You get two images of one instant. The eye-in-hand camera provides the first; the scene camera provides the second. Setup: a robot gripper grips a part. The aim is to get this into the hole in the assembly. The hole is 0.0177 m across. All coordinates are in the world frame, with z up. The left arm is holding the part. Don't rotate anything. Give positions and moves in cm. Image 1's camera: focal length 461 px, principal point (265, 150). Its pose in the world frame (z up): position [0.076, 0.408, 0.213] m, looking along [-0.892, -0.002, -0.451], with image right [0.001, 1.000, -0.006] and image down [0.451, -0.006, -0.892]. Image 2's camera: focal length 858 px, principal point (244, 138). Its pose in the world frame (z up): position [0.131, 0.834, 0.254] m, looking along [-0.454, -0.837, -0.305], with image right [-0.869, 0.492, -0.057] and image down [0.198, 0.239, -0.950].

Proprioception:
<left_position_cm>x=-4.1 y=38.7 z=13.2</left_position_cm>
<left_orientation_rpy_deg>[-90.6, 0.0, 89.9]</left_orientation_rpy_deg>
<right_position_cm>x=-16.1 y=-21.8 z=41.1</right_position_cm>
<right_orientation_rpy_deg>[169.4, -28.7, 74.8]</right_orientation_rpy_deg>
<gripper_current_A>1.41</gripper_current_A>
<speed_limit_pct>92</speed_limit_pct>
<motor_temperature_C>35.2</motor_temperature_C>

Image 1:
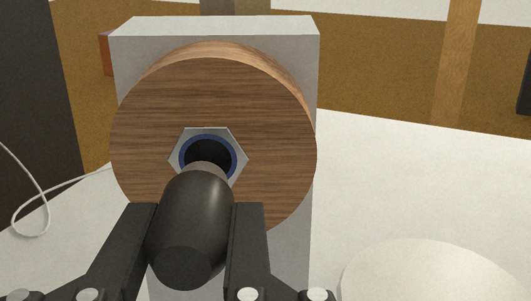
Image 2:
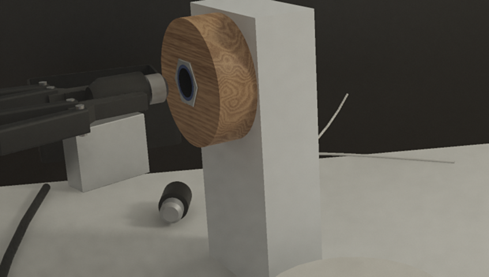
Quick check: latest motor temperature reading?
35.2 C

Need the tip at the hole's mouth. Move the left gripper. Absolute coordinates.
x=-5.5 y=38.7 z=13.2

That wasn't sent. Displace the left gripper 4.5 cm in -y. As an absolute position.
x=-4.1 y=34.2 z=13.2
